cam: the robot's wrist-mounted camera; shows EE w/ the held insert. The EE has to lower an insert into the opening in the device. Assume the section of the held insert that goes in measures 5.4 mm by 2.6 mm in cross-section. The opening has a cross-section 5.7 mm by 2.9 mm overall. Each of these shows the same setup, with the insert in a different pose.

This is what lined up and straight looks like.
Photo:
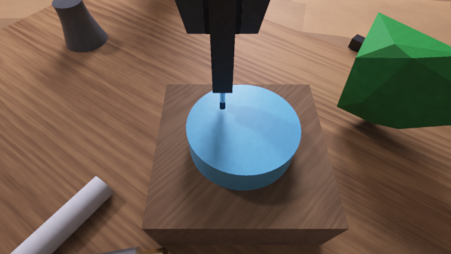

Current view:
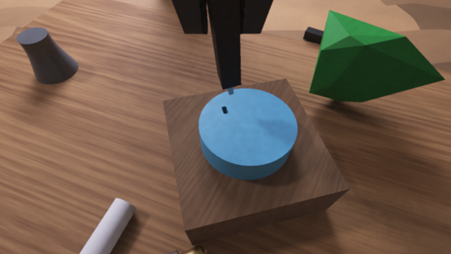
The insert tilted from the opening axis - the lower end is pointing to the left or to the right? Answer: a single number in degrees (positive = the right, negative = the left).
5

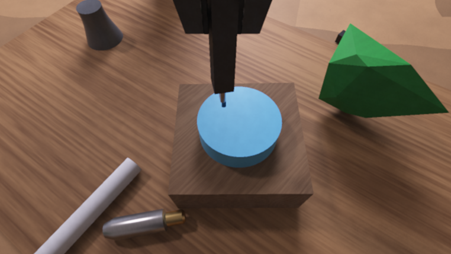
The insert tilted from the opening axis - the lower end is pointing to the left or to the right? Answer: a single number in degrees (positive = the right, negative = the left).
-1

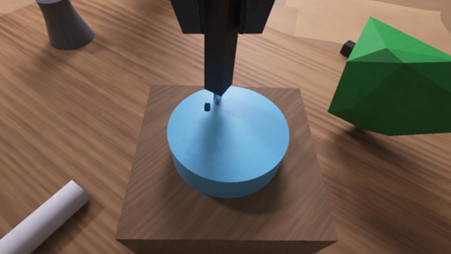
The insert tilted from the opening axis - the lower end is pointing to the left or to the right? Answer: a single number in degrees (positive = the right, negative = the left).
-2

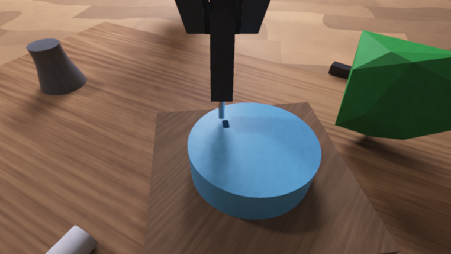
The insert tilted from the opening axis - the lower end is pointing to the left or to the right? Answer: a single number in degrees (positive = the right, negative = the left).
0

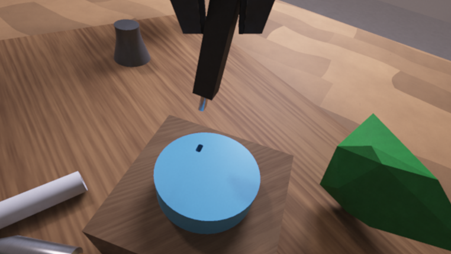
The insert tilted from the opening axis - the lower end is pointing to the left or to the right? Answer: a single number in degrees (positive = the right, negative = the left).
-7

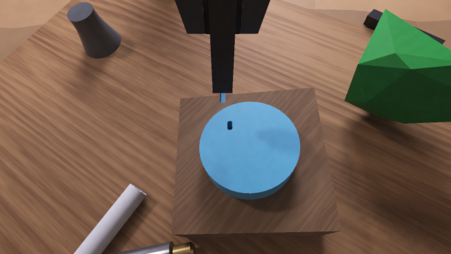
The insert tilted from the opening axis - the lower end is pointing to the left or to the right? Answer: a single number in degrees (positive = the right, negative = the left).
-8

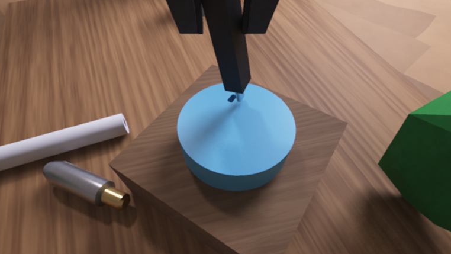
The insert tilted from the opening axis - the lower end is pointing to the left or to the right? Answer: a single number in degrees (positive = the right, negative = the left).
12
